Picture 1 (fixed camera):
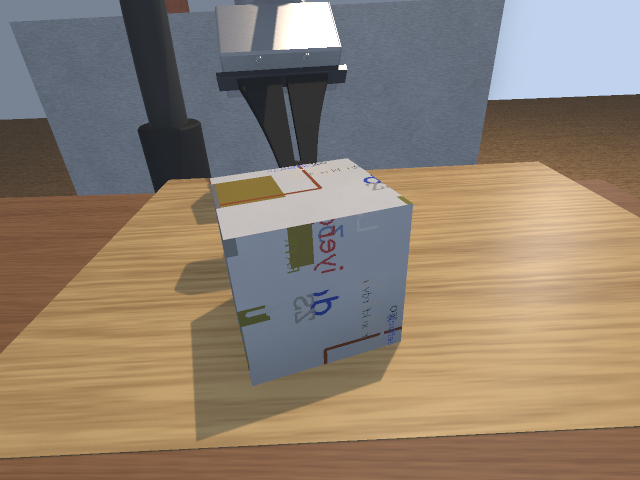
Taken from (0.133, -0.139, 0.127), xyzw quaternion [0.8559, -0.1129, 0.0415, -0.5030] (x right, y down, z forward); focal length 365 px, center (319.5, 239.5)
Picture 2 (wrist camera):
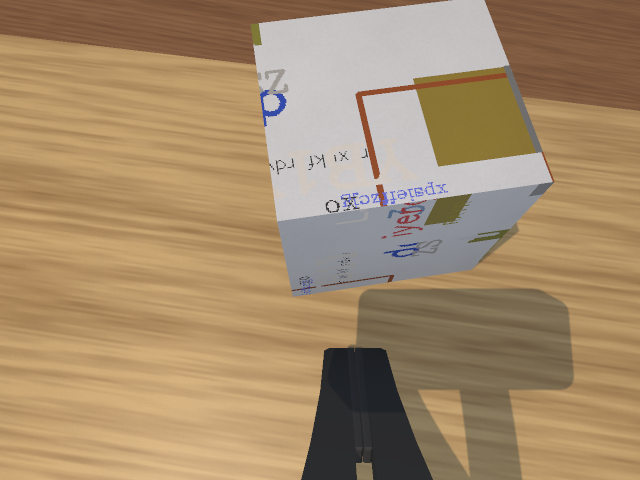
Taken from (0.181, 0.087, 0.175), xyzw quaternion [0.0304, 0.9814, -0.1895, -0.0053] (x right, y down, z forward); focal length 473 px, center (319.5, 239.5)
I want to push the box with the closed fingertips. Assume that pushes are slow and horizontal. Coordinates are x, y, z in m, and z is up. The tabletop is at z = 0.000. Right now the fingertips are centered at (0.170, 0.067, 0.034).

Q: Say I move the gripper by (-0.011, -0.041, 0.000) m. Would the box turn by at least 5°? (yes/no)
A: no
